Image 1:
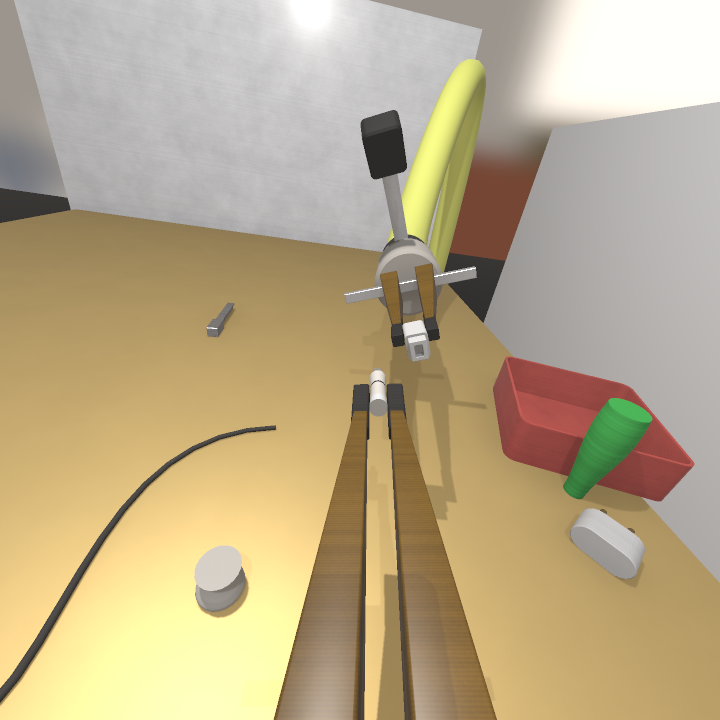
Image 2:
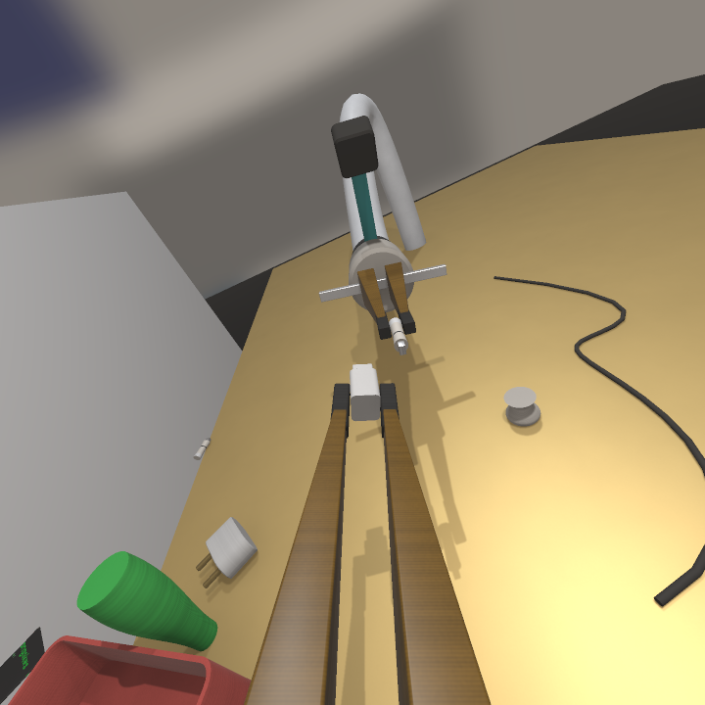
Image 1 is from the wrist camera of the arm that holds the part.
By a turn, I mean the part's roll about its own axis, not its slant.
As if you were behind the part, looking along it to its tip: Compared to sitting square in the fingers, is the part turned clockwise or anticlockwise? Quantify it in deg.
0°

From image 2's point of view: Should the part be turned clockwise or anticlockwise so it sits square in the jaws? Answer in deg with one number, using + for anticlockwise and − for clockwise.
0
